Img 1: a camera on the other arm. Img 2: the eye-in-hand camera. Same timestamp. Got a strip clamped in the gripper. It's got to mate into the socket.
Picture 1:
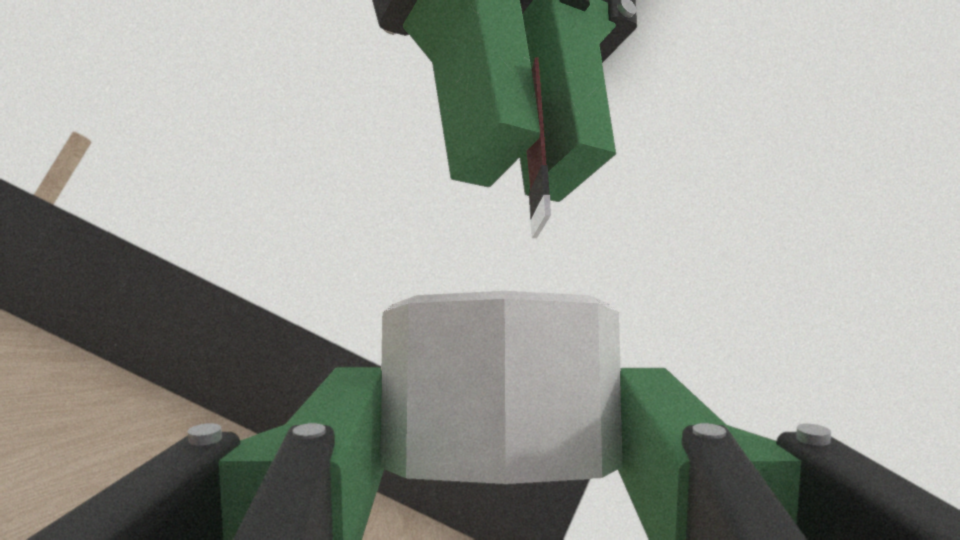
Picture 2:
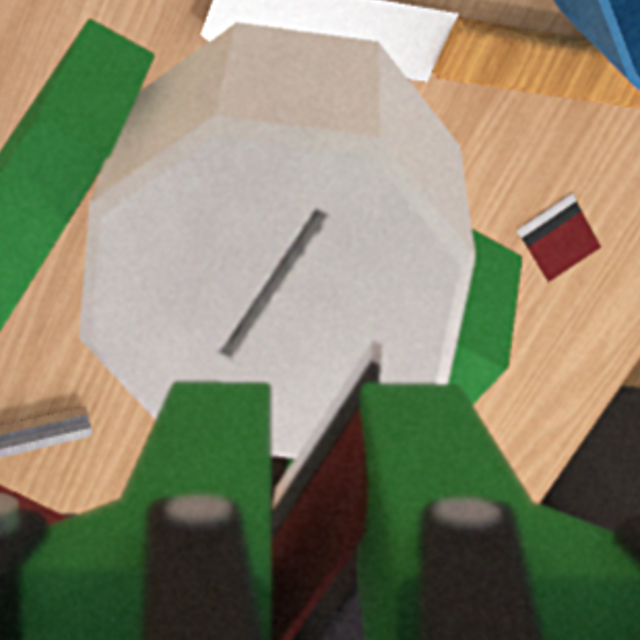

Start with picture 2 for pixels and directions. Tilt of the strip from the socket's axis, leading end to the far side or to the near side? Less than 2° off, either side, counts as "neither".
neither
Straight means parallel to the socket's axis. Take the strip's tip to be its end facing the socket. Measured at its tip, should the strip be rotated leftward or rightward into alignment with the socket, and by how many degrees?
Leftward, 3°
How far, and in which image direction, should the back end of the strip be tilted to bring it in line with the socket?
3° to the right
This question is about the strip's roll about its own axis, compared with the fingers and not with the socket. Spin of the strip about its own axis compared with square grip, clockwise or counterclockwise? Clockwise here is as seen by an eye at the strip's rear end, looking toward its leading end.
Clockwise
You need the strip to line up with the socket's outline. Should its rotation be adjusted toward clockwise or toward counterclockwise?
It should be adjusted toward clockwise.
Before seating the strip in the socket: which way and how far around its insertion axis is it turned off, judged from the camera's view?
counterclockwise 3°
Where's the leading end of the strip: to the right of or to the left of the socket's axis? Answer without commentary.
Right
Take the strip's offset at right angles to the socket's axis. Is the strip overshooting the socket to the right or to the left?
right
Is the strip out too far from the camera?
Yes
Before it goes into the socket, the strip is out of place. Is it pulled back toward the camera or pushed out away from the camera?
Pushed out
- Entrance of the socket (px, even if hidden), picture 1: (494, 305)
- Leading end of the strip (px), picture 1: (540, 227)
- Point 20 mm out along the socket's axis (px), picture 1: (494, 211)
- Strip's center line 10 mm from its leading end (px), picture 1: (537, 180)
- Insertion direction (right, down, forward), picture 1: [0.00, 0.99, -0.15]
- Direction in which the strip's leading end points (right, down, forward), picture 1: [0.06, 0.99, -0.16]
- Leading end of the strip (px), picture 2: (327, 418)
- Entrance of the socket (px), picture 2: (271, 286)
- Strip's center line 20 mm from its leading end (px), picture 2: (312, 533)
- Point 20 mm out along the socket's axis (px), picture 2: (260, 383)
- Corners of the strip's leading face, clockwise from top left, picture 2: (372, 340), (382, 345), (285, 492), (275, 488)
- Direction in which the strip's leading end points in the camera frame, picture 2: [0.12, -0.43, 0.89]
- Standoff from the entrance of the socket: 15.8 mm
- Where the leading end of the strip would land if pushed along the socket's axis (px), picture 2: (330, 341)
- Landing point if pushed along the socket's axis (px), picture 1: (541, 304)
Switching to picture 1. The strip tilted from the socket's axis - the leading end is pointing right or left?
Right
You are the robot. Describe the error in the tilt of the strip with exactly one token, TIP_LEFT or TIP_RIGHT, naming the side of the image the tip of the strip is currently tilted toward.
TIP_RIGHT
